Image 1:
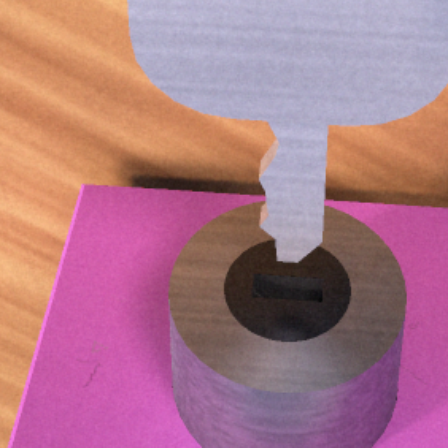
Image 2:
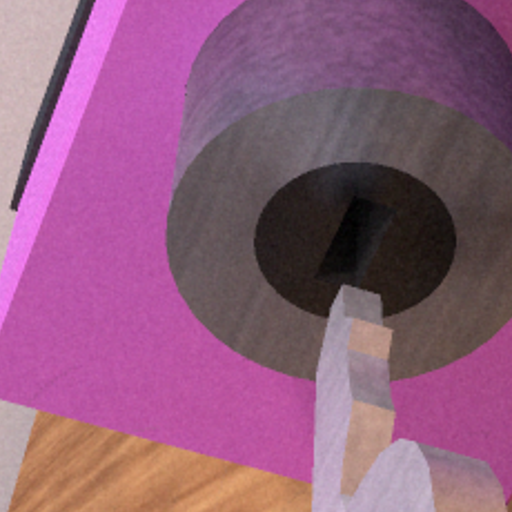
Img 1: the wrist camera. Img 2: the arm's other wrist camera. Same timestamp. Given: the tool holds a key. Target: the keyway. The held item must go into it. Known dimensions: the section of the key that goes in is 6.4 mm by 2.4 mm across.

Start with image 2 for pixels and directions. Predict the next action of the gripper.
It's lined up and straight, so slide it straight in.
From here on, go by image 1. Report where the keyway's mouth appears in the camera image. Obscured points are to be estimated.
(287, 288)
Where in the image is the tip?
(288, 252)
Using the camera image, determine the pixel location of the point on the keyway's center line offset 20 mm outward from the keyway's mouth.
(291, 136)
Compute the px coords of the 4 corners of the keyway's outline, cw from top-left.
(253, 274), (323, 278), (322, 302), (251, 297)
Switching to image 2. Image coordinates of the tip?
(355, 301)
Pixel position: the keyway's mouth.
(355, 243)
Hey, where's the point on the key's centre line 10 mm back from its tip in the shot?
(355, 432)
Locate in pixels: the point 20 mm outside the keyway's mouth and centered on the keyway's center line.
(356, 508)
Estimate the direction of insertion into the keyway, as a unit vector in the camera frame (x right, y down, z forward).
[-0.01, -0.45, 0.90]
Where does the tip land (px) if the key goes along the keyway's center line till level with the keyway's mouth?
(355, 243)
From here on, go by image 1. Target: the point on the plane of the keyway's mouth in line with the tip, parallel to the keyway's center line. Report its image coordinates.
(287, 287)
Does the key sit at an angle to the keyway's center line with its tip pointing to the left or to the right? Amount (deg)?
0°
